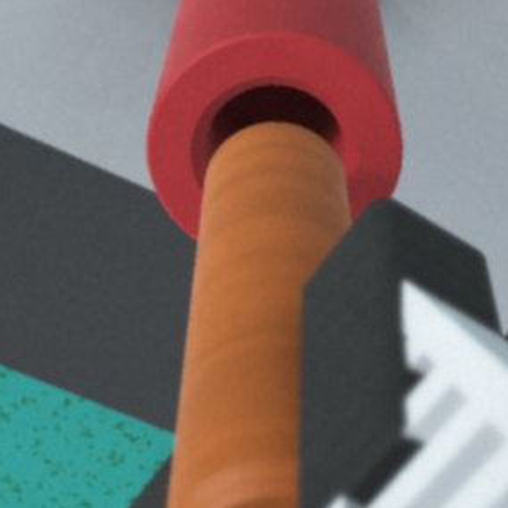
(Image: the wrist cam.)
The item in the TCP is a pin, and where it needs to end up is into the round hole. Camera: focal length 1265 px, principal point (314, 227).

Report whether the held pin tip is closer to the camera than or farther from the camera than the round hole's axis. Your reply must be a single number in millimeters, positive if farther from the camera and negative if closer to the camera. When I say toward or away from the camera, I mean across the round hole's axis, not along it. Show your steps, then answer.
Leading end at (275, 181), round hole at (274, 155)
Gap along the axis ≈ 6.9 mm
Pushed straight in, it lands at (276, 146)
Its miss has a component of 9.0 px closer to the camera
Scale that way ≈ 10.45 px/mm
Offset = 9.0 / 10.45 = 0.9 mm
So: -0.9

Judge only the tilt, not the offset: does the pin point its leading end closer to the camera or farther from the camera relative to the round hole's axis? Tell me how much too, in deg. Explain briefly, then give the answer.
If it were straight, the pin would be seen about 26° from end-on
It's seen about 24° from end-on
Its back end leans 26 - 24 = 2° closer to the camera, so its leading end points farther from the camera
So: Farther, 2 degrees

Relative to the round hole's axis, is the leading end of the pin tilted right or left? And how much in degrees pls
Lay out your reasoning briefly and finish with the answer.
Leading end at (275, 181)
30 mm back along its center line: (276, 384)
If it were straight, that would be at (268, 398)
The difference has a component of 7.9 px right
At about 16.42 px/mm, that's 7.9 / 16.42 = 0.5 mm
Its back end leans asin(0.5 / 30) = 1° that way, so its leading end points left
So: Left, 1 degree
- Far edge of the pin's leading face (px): (273, 230)
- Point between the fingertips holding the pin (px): (294, 394)
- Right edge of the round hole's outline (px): (344, 158)
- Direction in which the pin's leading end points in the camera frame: [-0.03, -0.44, 0.90]
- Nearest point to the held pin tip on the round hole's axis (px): (273, 191)
